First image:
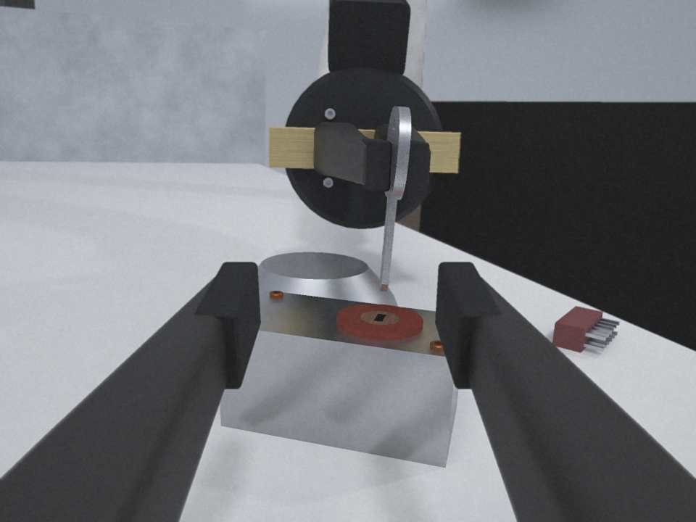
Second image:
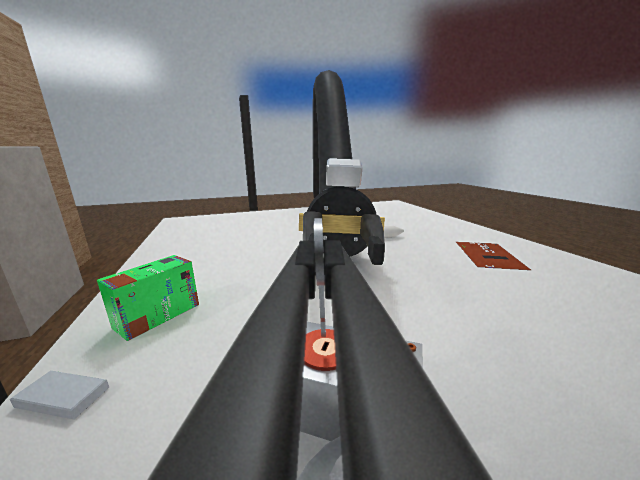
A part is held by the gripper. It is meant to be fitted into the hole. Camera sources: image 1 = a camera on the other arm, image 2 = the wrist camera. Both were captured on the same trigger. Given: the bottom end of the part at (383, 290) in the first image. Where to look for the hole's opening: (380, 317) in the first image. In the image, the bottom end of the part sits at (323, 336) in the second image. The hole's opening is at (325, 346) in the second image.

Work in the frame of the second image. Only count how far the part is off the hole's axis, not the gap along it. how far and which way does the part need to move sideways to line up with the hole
0.8 mm right
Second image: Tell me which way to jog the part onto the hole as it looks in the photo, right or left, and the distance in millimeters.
Right, 0.8 millimeters
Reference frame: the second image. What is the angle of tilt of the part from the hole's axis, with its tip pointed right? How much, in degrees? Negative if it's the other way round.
2
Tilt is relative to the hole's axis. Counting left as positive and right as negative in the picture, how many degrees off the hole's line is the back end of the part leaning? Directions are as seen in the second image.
2°
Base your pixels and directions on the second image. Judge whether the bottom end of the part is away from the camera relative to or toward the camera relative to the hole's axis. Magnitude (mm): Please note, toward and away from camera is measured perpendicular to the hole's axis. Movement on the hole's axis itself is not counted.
2.8 mm toward
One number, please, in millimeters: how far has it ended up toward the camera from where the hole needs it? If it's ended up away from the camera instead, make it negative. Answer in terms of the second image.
+2.8 mm
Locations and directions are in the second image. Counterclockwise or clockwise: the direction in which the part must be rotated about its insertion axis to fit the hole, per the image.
clockwise
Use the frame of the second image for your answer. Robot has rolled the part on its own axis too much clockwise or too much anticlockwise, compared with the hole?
anticlockwise
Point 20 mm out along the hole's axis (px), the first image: (383, 256)
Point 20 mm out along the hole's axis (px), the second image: (325, 311)
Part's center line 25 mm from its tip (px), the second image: (321, 289)
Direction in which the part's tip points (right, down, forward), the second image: [0.04, 0.95, 0.31]
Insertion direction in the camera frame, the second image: [0.01, 0.95, 0.32]
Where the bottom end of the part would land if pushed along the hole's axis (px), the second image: (323, 350)
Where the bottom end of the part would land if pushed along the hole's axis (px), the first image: (381, 314)
